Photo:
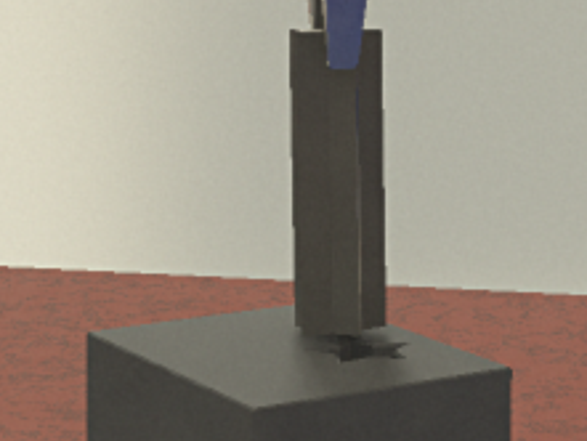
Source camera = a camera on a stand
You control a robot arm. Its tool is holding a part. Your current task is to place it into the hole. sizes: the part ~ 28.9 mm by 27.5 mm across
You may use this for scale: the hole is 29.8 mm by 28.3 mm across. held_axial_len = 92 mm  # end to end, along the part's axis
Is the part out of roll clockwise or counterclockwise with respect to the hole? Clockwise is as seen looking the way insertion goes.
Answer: clockwise
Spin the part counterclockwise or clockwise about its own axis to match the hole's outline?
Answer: counterclockwise
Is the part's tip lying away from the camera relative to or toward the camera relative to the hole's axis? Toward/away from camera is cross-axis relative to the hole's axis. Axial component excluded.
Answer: away
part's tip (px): (338, 328)
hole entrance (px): (362, 349)
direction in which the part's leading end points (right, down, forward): [0.01, 1.00, 0.05]
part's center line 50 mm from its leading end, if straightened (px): (339, 168)
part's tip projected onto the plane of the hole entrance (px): (337, 334)
